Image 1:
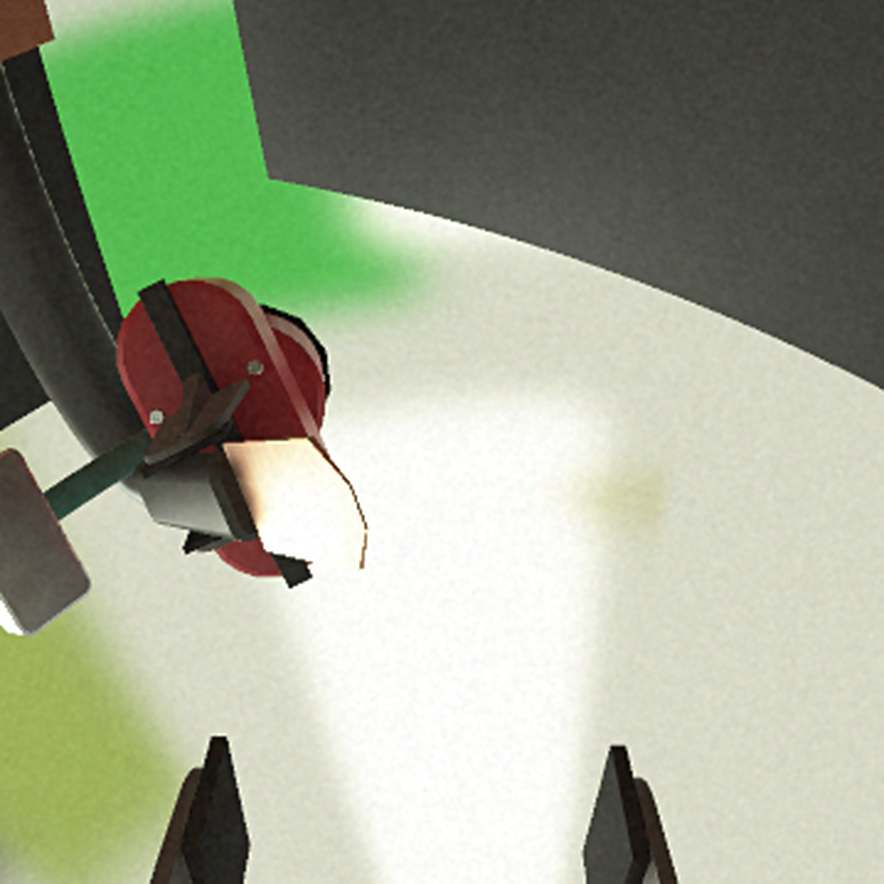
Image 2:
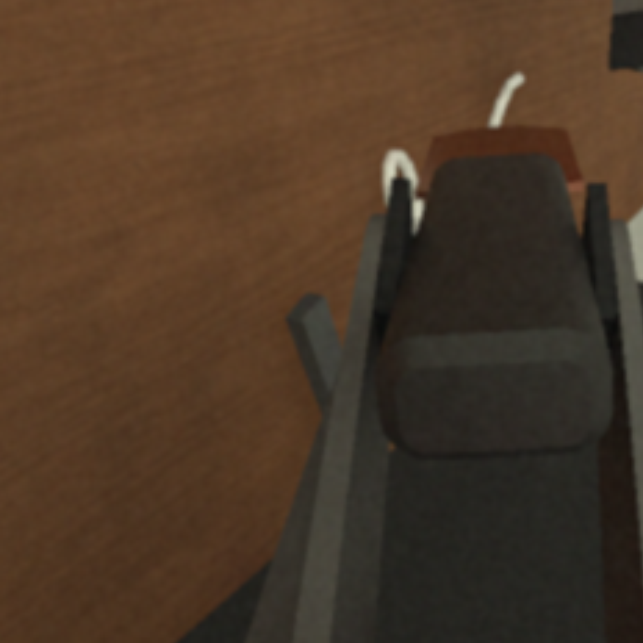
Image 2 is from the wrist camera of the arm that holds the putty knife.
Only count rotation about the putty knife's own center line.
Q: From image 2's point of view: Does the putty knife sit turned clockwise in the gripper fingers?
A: no
